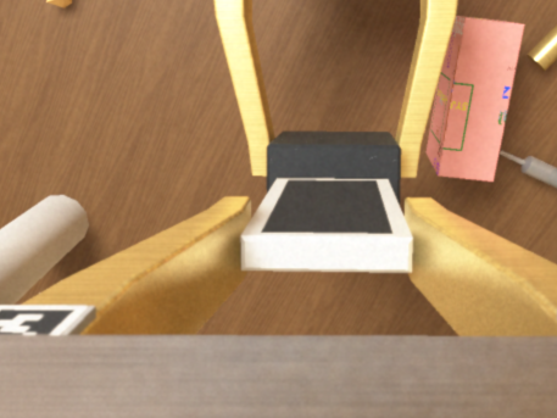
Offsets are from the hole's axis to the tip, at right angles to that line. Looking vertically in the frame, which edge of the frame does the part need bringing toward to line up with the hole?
The bottom edge
